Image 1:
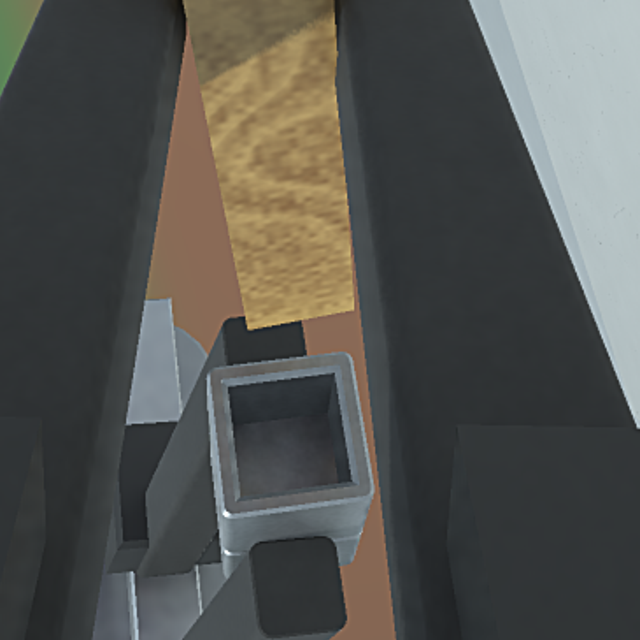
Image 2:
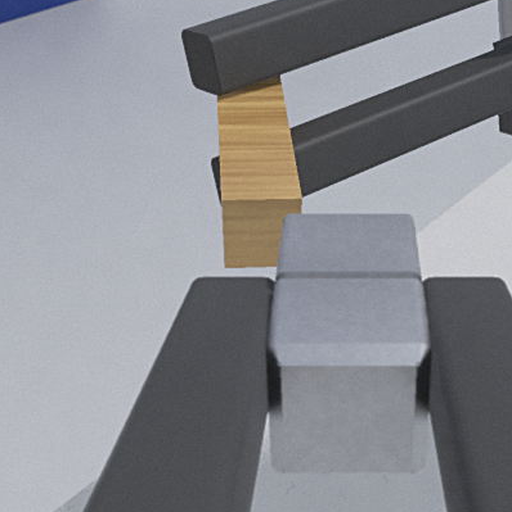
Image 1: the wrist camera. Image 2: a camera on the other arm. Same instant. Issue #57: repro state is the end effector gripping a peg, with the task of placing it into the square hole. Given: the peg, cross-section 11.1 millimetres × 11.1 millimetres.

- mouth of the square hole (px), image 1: x=288, y=431
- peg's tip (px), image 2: x=262, y=234
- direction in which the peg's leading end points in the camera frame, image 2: [0.12, 0.58, -0.80]
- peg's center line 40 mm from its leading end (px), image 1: x=259, y=34
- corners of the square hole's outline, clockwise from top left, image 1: x=227, y=384, x=334, y=370, x=352, y=479, x=240, y=495
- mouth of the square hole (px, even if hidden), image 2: x=348, y=270
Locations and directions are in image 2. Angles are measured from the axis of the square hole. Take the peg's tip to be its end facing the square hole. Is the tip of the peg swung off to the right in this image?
Yes.
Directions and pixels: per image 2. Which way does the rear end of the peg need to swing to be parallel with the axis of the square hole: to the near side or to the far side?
far side
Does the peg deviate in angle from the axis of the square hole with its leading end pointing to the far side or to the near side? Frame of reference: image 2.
far side
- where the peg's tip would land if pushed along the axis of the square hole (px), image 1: x=287, y=323
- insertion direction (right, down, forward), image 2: [0.00, 0.52, -0.85]
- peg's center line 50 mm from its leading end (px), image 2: x=247, y=96
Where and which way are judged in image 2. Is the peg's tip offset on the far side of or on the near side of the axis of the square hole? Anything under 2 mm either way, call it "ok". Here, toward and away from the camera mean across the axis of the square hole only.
far side
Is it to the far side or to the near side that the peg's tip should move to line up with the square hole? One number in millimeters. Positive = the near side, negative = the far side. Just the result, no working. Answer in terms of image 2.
+2.8
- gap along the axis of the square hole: 14.4 mm
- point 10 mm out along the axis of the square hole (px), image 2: x=348, y=237
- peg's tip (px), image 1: x=292, y=272
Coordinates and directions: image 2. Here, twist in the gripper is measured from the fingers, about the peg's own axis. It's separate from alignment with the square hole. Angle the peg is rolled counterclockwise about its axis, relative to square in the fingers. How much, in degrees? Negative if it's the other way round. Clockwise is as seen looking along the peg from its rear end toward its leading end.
+10
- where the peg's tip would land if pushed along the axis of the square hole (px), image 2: x=254, y=281
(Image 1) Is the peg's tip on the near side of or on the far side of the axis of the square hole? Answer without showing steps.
far side
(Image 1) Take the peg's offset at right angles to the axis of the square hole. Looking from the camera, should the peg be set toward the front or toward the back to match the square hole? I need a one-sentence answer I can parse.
It should be set toward the front.
